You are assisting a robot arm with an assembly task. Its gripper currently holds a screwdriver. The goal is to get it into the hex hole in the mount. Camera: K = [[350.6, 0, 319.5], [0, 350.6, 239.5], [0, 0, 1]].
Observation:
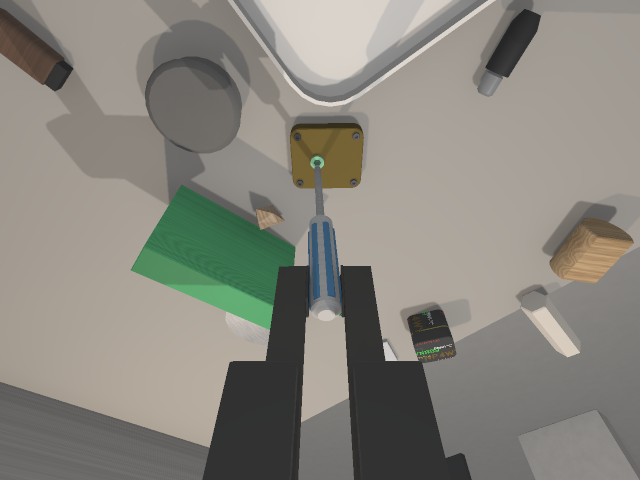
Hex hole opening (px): [317, 162]
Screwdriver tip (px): [317, 168]
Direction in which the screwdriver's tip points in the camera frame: [-0.03, -0.62, 0.78]
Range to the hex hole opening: 26.1 cm
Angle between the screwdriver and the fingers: 2°
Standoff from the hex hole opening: 3 mm
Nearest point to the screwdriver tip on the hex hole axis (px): [317, 164]
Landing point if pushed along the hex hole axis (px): [317, 166]
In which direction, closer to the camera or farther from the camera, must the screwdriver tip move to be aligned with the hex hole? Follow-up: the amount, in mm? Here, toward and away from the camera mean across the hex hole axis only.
3 mm closer
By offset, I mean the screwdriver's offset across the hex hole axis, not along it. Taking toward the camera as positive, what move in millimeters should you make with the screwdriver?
3 mm
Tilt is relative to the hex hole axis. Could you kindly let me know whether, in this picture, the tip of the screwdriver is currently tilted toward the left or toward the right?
The tip is tilted toward the left.
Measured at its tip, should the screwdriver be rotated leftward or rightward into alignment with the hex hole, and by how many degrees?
Rightward, 2°
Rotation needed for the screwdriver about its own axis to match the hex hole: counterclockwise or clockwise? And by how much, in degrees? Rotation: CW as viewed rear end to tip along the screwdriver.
Unclear from this view: probably between 16° clockwise and 23° counterclockwise. A closer look or another angle would help.
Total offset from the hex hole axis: 3 mm
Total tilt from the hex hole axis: 2°
